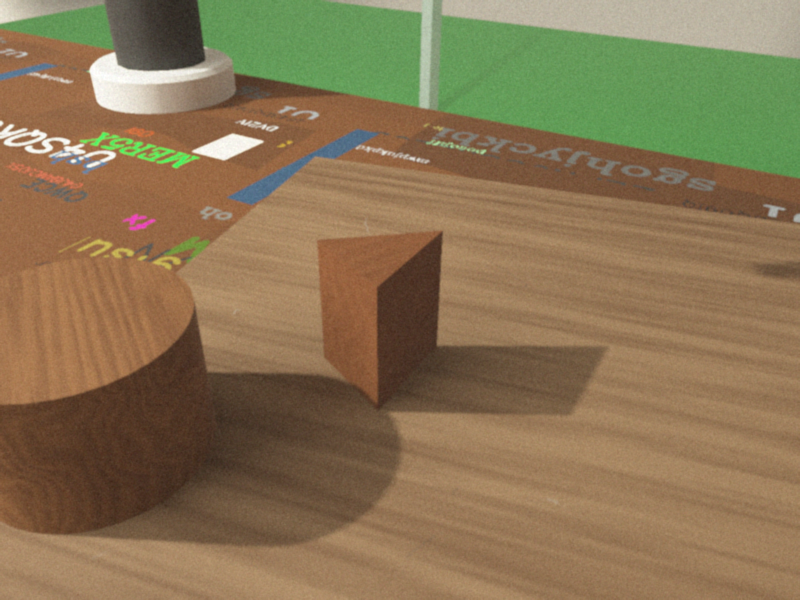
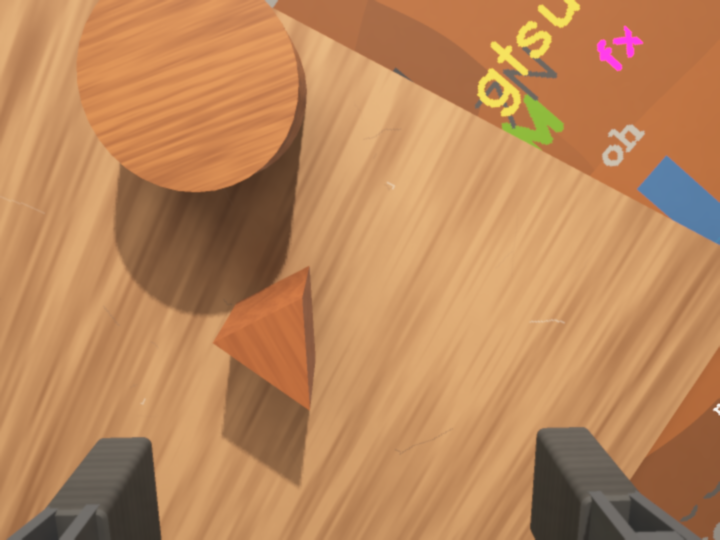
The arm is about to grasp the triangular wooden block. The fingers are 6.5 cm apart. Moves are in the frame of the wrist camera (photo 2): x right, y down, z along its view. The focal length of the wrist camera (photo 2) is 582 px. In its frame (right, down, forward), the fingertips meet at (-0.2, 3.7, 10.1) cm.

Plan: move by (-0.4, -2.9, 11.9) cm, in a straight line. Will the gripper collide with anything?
Yes.

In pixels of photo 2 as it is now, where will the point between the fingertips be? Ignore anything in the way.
(343, 292)

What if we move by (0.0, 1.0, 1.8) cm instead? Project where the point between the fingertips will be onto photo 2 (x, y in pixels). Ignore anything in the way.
(348, 499)

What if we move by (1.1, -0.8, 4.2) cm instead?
(394, 388)
